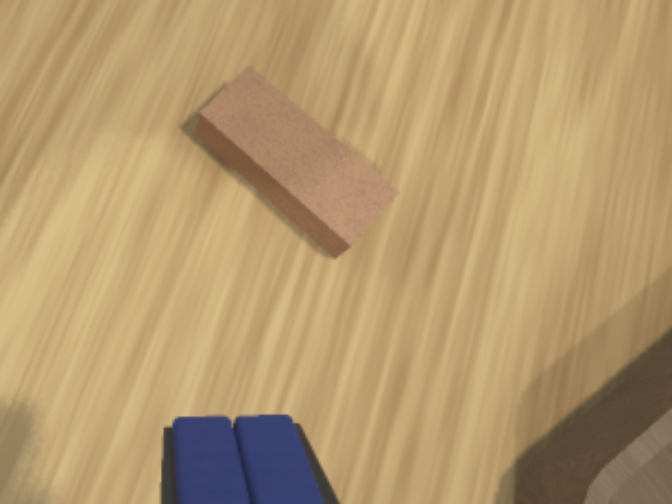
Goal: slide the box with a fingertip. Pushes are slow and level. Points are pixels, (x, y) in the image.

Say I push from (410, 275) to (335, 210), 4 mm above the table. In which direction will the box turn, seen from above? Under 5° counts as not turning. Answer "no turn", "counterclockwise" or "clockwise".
no turn
